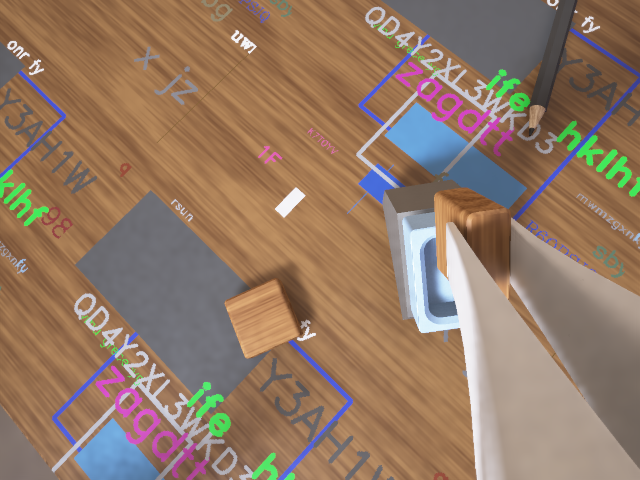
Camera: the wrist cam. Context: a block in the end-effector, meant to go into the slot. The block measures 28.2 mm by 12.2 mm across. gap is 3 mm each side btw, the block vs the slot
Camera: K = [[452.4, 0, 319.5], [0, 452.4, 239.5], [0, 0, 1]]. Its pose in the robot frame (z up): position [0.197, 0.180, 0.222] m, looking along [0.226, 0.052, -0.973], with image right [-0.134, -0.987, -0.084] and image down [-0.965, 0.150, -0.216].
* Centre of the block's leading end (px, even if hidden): [452, 229]
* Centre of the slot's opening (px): [451, 279]
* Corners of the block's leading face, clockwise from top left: [435, 193], [466, 189], [468, 263], [439, 267]
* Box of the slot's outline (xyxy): [424, 233, 477, 321]
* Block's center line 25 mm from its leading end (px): [484, 255]
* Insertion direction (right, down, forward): [-0.01, -0.36, 0.93]
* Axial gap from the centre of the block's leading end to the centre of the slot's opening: 10 mm
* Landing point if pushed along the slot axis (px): [444, 219]
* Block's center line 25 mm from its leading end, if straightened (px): [477, 259]
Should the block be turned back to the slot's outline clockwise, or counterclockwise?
counterclockwise
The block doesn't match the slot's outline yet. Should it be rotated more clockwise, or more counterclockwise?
It should be rotated more counterclockwise.
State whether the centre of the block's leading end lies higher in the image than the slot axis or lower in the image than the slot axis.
Higher
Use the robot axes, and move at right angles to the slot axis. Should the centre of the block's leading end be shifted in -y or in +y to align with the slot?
-y
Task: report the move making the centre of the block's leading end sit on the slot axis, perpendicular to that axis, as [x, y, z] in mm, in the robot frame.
[-20.0, -1.2, -13.5]
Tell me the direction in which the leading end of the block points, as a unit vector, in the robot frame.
[0.53, 0.08, -0.85]
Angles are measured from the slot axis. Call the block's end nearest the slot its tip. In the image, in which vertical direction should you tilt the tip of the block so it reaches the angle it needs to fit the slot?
Up
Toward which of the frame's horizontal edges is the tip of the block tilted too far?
Toward the bottom edge
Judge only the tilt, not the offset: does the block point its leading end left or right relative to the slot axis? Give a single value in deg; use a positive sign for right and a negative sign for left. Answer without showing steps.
-4
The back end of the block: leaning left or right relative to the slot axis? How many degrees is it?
Right, 4°
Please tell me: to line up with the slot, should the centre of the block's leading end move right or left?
Right
